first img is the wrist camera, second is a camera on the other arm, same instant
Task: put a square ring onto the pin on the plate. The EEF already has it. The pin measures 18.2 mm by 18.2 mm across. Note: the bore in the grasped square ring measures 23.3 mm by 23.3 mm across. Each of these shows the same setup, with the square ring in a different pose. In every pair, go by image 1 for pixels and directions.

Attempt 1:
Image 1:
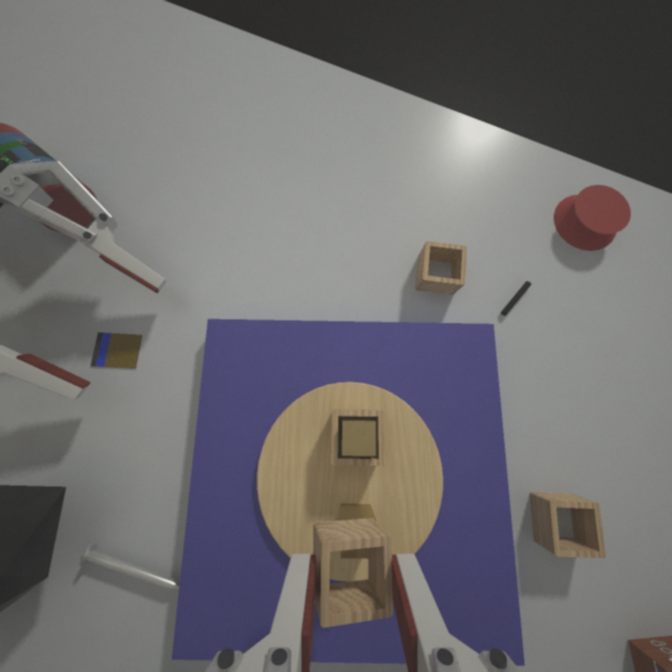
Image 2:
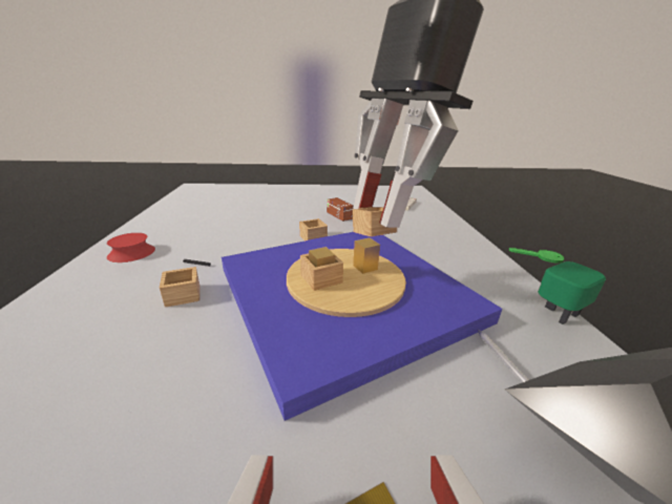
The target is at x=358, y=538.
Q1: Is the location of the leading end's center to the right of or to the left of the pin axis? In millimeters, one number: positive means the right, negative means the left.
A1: -7.9
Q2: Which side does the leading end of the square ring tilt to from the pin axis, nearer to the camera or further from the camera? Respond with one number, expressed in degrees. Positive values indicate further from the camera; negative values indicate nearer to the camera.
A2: -4
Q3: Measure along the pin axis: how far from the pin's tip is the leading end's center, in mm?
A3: 13.9 mm

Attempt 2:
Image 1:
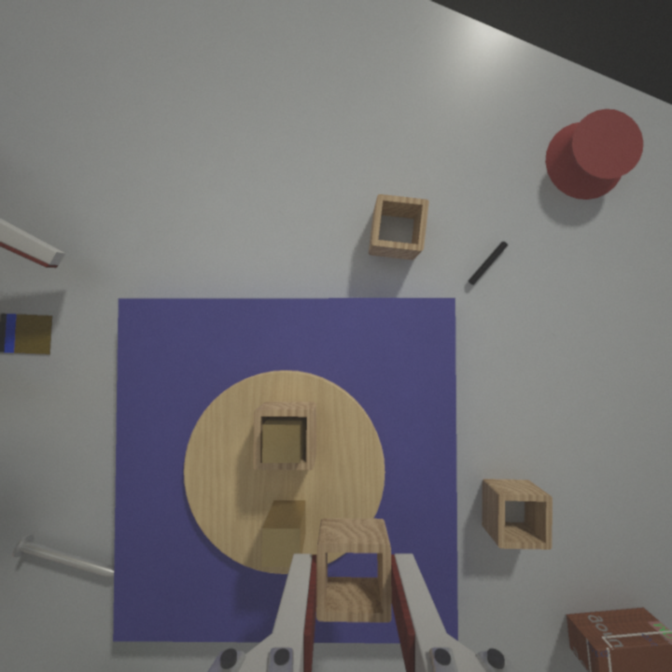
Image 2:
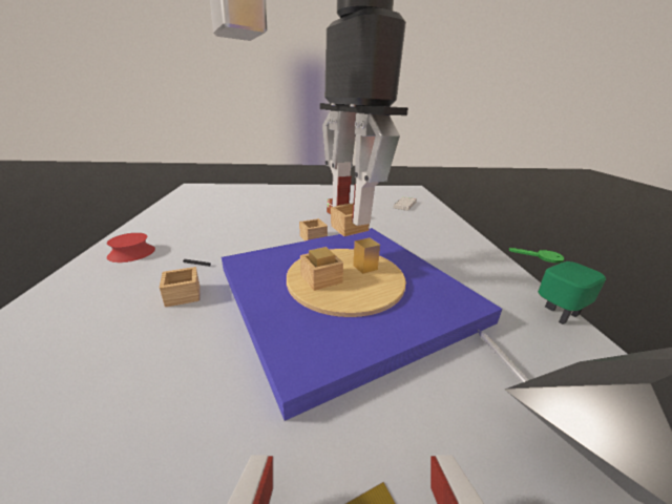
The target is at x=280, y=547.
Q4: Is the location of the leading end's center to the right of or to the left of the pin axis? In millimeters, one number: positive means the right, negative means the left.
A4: 34.1
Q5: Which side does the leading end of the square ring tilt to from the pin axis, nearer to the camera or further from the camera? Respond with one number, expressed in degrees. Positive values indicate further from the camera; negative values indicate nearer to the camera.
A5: 2
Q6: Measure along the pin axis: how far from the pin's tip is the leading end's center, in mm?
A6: 2.0 mm
